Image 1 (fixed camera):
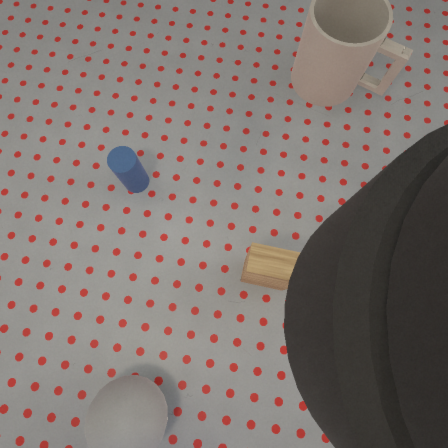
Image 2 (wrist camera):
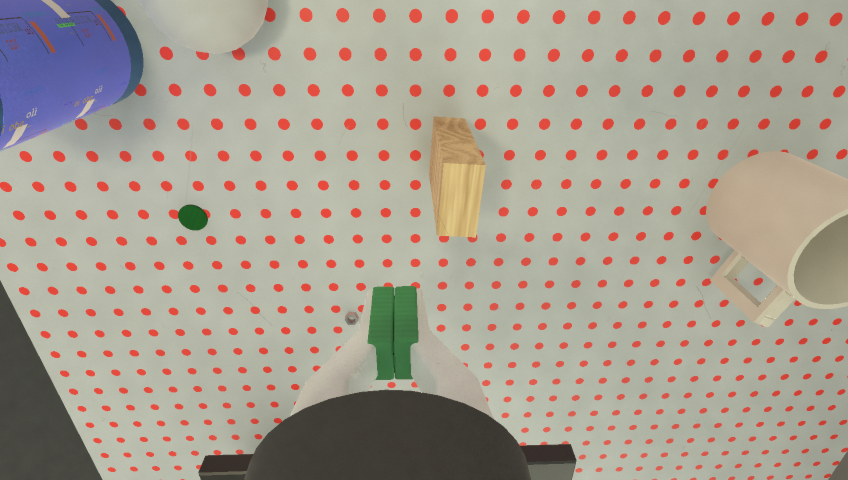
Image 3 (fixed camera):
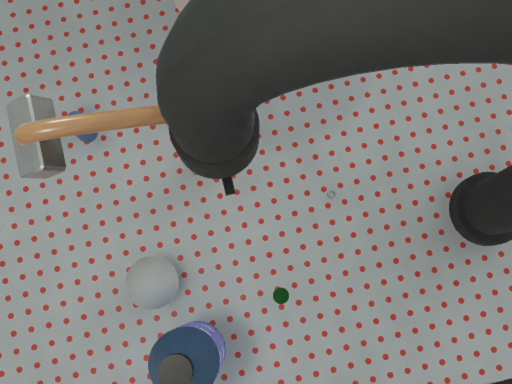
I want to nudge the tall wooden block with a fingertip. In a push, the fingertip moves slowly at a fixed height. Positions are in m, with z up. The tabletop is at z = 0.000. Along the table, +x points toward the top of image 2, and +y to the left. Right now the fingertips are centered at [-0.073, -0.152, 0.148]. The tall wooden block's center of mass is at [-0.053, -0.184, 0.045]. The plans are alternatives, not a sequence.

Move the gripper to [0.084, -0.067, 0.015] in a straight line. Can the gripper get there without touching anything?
No.

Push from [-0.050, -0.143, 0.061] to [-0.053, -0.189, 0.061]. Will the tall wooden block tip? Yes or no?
Yes

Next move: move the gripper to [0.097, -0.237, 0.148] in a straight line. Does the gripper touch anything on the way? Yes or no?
No
